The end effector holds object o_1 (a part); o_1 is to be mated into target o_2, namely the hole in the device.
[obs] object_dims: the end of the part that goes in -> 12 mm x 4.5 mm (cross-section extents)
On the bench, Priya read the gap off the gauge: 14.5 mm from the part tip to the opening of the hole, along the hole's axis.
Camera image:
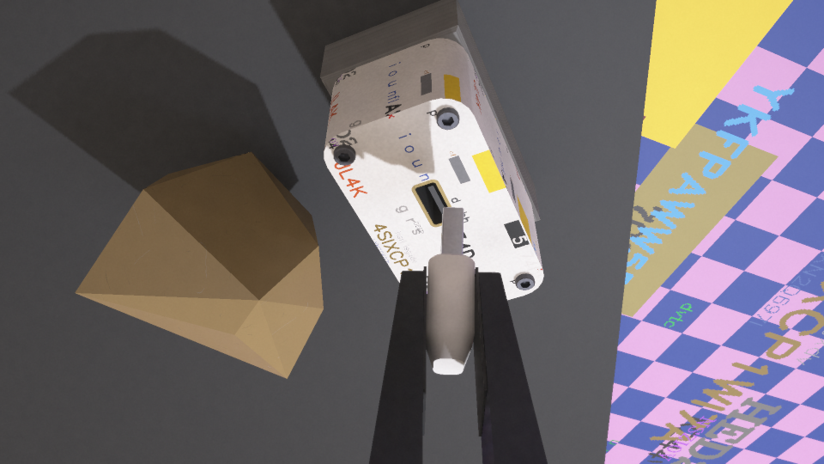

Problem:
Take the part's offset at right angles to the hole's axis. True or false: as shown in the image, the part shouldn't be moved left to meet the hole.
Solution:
False
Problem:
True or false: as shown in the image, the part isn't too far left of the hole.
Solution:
True
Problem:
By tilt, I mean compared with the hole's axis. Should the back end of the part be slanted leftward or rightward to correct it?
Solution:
It should be slanted rightward.
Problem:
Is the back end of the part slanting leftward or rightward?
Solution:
It slants leftward.
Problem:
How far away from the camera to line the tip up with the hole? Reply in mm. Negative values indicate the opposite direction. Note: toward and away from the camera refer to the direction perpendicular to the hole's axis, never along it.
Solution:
7
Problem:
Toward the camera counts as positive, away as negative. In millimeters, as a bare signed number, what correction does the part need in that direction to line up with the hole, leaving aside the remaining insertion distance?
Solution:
-7
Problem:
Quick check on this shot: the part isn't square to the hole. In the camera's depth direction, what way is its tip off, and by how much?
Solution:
Toward the camera, 17°
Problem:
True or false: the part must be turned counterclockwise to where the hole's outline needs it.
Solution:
True
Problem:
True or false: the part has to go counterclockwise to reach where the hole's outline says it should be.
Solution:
True.
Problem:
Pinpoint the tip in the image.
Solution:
[452, 221]
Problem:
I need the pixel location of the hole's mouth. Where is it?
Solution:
[434, 203]
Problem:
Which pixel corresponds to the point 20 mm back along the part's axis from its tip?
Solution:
[450, 302]
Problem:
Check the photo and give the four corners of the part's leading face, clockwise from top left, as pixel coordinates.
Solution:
[443, 206], [464, 207], [460, 235], [441, 234]
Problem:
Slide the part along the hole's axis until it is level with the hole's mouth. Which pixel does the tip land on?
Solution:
[450, 180]
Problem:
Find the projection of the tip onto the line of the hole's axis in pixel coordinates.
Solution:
[435, 244]
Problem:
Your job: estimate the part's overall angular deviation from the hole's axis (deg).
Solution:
17
